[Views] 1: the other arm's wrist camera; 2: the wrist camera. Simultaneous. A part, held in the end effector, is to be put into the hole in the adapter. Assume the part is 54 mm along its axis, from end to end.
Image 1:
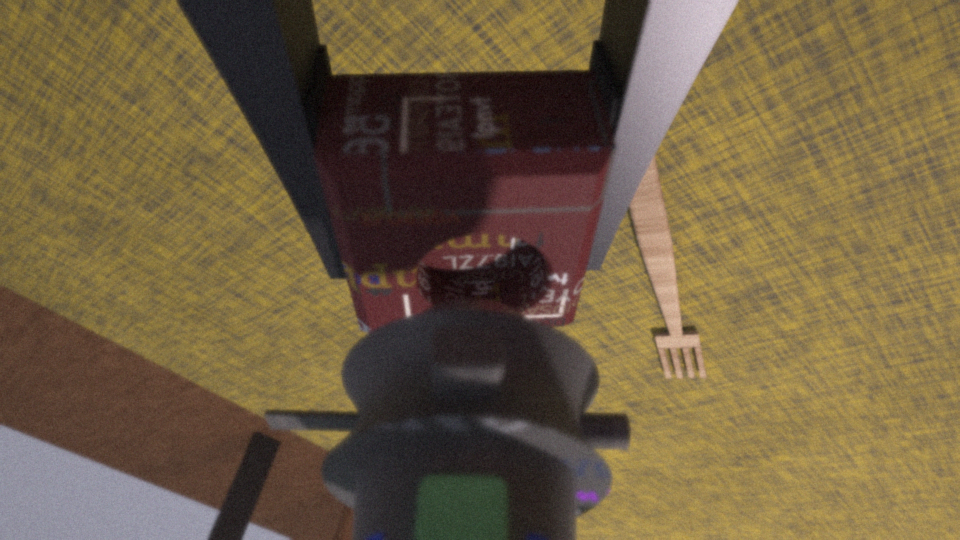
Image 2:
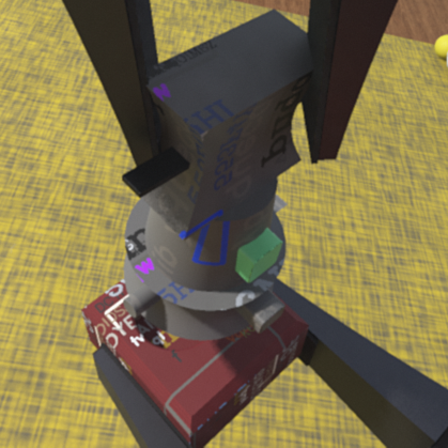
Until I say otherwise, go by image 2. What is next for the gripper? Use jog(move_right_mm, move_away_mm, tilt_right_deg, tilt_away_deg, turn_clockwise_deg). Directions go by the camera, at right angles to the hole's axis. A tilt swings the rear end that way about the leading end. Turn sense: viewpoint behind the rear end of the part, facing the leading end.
jog(-3.8, 1.7, -6, 0, 0)
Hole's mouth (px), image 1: (482, 281)
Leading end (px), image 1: (472, 339)
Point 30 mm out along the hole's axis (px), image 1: (500, 530)
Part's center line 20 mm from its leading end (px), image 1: (465, 524)
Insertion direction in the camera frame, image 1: [-0.05, -0.78, 0.62]
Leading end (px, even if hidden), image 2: (196, 287)
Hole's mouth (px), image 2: (177, 307)
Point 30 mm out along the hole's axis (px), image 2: (173, 219)
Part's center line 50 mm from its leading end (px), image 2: (236, 87)
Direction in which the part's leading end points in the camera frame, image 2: [-0.16, 0.65, 0.74]
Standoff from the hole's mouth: 10.8 mm
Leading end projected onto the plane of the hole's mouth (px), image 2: (196, 314)
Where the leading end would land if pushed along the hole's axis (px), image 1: (468, 263)
